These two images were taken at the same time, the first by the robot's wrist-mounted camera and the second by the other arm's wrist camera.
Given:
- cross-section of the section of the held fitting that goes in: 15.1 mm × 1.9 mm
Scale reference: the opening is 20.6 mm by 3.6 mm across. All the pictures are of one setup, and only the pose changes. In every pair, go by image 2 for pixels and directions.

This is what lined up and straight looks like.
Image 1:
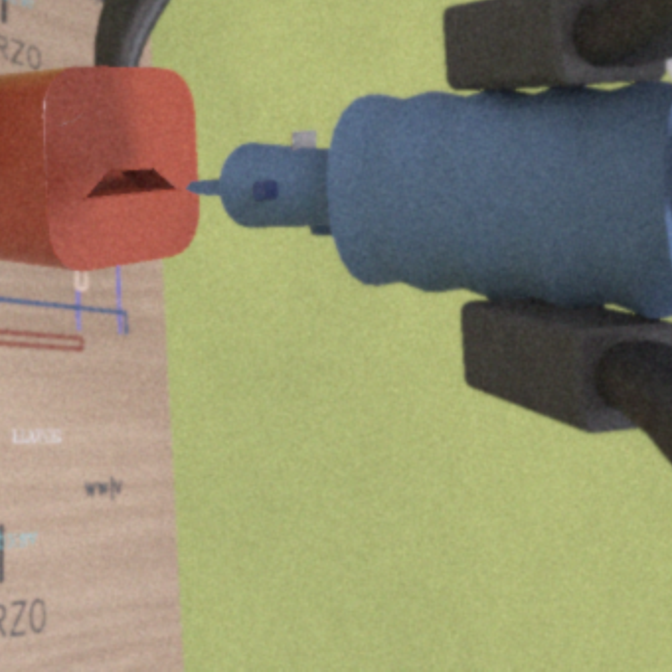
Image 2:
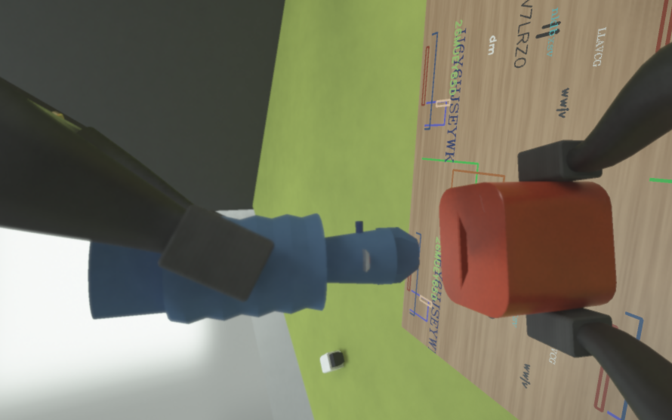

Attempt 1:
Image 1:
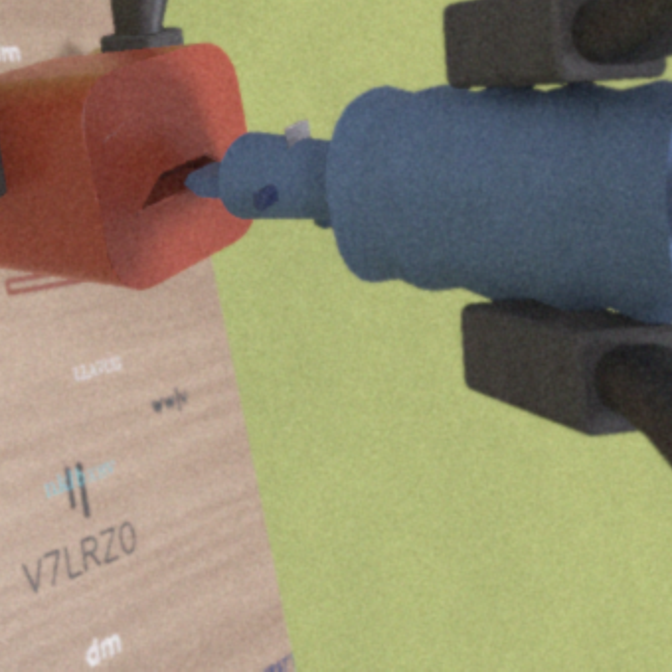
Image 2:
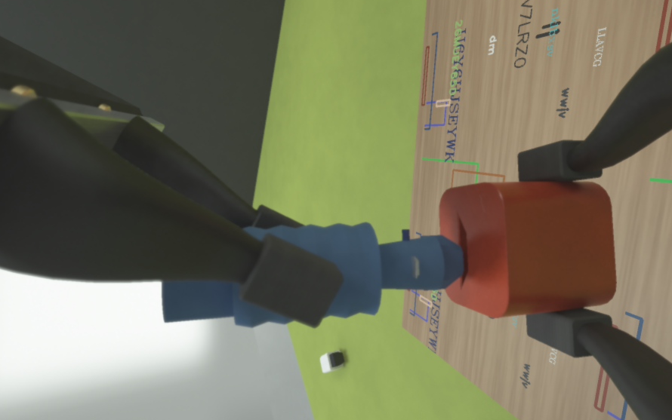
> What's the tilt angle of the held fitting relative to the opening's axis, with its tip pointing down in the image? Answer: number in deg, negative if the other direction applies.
0
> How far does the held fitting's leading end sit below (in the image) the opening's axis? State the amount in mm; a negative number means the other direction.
2.7
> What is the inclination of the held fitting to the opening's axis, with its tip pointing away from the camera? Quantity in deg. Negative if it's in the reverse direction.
-2
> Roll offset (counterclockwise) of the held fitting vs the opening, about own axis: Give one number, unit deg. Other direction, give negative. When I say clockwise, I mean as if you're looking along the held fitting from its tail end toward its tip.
2

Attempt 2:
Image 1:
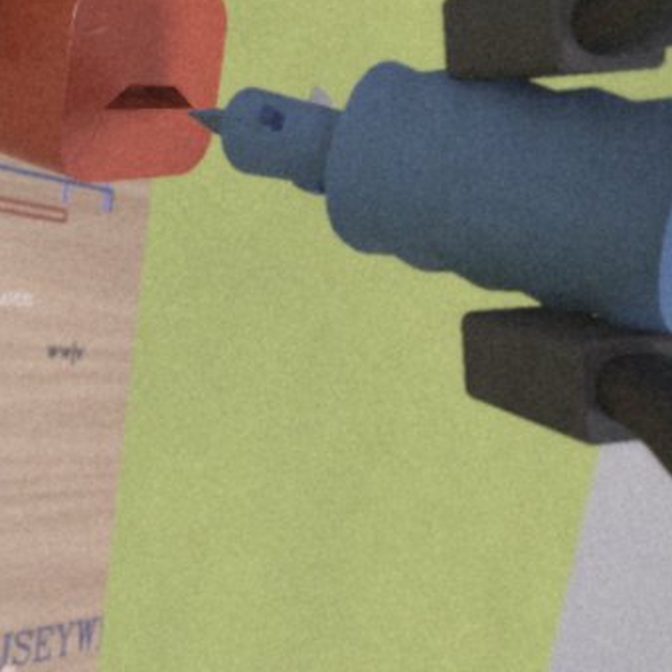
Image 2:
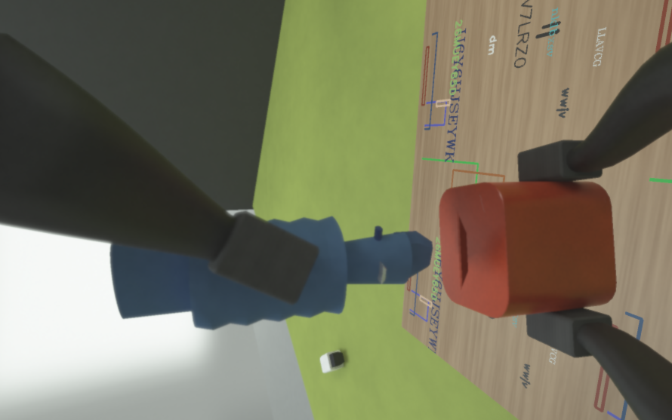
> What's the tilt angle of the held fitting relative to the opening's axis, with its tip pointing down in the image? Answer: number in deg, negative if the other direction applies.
-1
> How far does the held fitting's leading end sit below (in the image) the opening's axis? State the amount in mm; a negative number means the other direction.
0.6
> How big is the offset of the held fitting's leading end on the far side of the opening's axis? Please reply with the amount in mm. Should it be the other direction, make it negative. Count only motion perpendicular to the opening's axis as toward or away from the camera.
1.8
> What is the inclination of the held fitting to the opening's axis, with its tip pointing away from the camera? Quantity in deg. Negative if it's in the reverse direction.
1
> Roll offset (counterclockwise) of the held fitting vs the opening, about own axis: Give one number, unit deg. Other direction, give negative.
-24
